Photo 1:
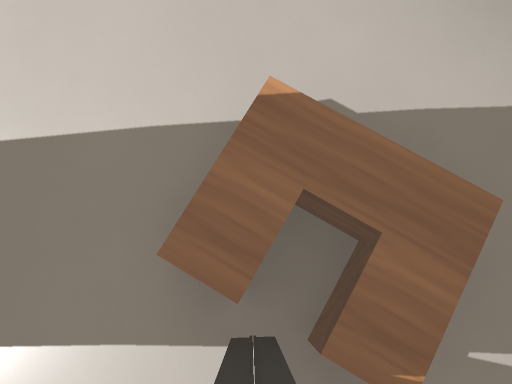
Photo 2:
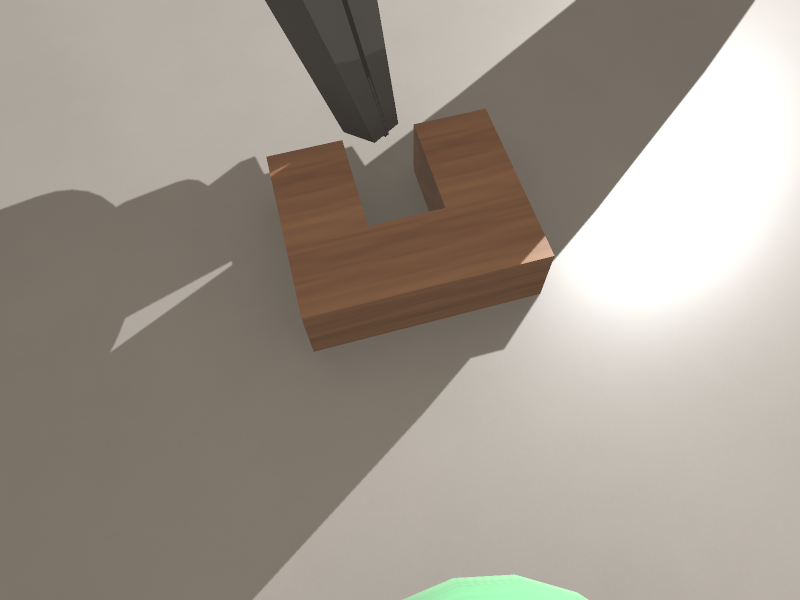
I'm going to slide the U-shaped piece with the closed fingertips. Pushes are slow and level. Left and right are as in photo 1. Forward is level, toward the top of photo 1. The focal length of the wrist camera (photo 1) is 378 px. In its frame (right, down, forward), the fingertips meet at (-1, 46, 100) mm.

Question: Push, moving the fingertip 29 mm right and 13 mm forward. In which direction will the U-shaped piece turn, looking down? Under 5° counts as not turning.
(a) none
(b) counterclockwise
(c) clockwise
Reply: b

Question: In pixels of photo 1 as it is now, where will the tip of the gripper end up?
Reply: (361, 311)

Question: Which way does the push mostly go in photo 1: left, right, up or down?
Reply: right
